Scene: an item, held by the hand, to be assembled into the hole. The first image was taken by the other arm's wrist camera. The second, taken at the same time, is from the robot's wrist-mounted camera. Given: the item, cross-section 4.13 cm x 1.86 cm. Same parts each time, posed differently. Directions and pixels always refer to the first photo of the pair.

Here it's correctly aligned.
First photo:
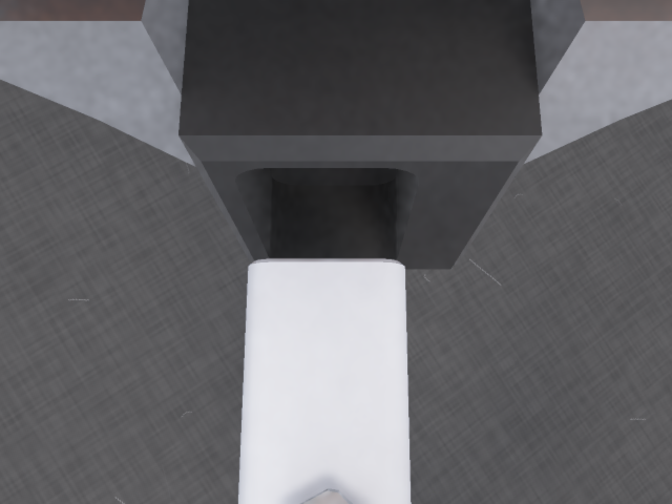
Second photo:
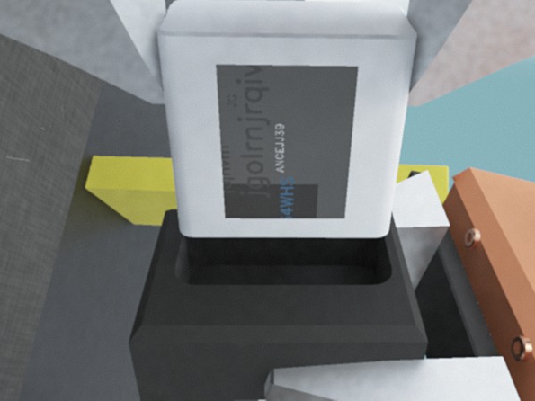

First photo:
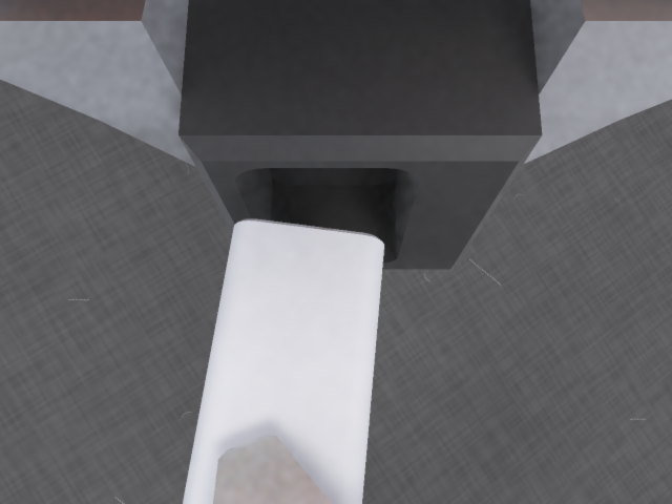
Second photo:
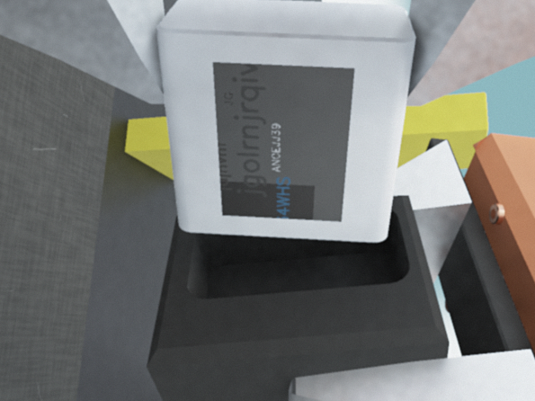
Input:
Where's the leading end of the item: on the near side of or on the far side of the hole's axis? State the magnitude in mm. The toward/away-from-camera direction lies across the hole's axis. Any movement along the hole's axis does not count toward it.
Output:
far side, 1.7 mm
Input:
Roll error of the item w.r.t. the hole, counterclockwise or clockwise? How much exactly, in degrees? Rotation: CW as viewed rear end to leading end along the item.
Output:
clockwise, 5°
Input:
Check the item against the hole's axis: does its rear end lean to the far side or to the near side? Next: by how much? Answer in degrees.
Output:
near side, 7°
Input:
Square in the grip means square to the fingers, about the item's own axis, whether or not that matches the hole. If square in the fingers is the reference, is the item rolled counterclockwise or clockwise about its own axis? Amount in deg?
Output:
clockwise, 5°
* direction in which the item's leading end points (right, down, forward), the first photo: [0.10, -0.92, 0.39]

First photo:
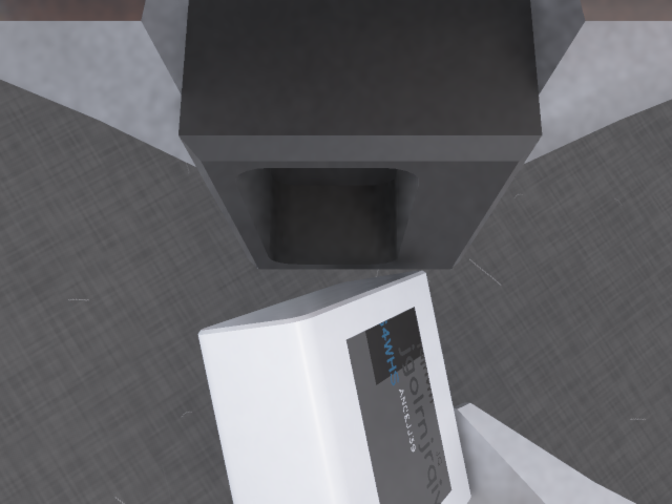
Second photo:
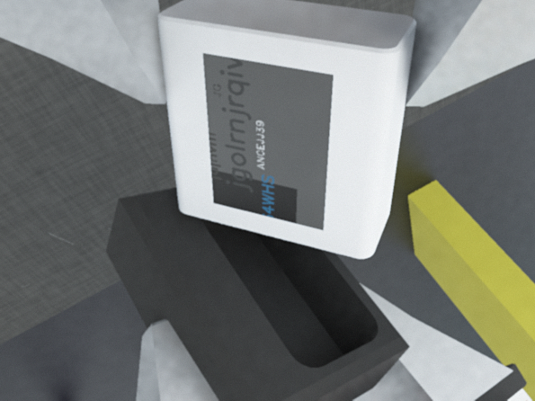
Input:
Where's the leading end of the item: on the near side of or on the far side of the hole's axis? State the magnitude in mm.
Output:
far side, 7.0 mm
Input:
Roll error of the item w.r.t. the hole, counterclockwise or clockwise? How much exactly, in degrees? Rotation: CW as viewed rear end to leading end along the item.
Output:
counterclockwise, 32°
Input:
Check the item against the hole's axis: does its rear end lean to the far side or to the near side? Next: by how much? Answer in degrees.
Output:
far side, 17°
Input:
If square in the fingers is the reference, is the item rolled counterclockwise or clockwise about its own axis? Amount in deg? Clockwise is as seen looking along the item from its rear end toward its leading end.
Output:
clockwise, 22°
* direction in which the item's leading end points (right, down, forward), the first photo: [-0.20, -0.98, -0.02]

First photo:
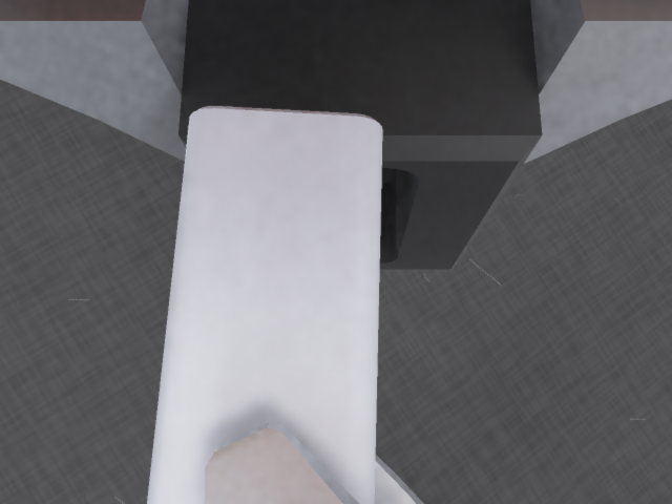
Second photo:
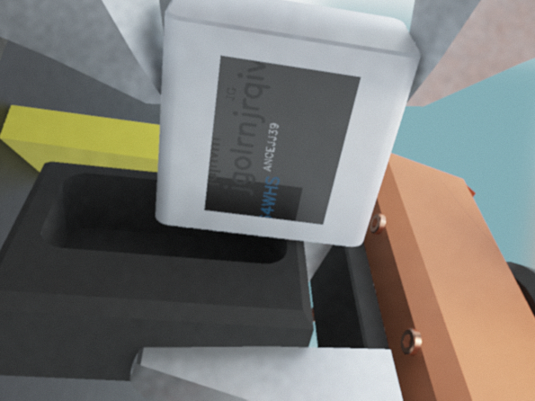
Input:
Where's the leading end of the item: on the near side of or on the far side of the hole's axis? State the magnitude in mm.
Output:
near side, 17.6 mm
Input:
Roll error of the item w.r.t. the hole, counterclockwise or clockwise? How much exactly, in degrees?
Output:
clockwise, 3°
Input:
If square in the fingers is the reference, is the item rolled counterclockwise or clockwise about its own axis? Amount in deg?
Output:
0°
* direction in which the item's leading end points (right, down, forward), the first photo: [0.04, -0.96, 0.27]
